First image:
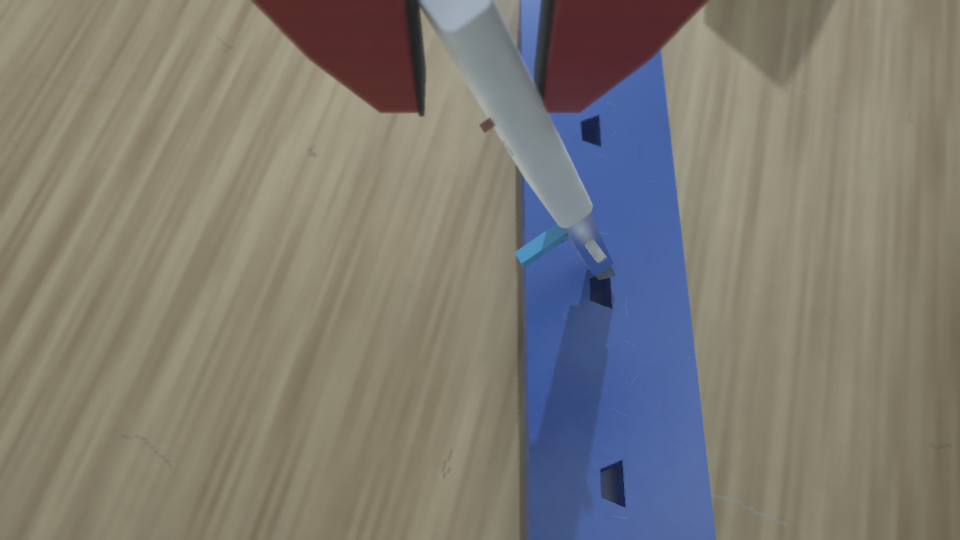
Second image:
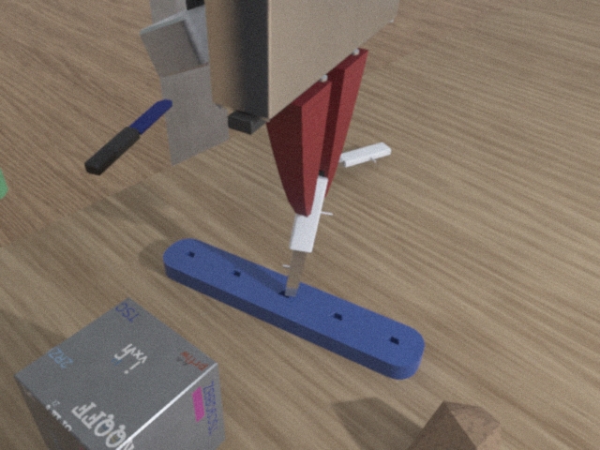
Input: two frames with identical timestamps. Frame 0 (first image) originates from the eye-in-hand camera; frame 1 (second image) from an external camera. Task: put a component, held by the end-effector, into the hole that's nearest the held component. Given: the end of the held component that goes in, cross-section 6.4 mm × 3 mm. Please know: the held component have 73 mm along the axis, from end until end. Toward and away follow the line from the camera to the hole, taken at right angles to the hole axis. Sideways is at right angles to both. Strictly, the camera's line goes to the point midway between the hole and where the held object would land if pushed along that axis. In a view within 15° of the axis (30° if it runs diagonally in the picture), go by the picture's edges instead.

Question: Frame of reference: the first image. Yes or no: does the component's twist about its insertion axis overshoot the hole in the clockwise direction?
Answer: No
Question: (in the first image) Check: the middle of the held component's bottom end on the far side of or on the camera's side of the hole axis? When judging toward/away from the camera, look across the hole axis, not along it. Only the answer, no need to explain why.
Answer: Far side
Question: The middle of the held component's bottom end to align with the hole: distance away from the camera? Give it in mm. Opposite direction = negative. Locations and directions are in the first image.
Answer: -3.4
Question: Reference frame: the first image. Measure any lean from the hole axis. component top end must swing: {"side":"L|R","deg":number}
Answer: {"side":"R","deg":19}
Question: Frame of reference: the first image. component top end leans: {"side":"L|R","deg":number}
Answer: {"side":"L","deg":19}
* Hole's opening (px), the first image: (600, 288)
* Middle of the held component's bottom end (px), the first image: (600, 268)
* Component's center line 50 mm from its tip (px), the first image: (514, 112)
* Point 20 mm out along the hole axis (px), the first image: (619, 239)
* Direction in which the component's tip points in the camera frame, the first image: [0.35, 0.38, 0.85]
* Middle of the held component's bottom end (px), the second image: (290, 295)
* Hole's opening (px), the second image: (284, 293)
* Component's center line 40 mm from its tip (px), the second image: (303, 232)
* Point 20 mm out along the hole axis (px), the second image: (285, 268)
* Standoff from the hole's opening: 0.9 mm
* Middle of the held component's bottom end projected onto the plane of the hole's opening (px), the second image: (290, 296)
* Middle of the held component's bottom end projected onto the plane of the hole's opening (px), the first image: (599, 270)
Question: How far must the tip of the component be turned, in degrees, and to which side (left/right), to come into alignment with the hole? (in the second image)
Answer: 10 degrees, right
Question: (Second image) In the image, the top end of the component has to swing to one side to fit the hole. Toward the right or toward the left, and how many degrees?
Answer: Toward the left, 10°
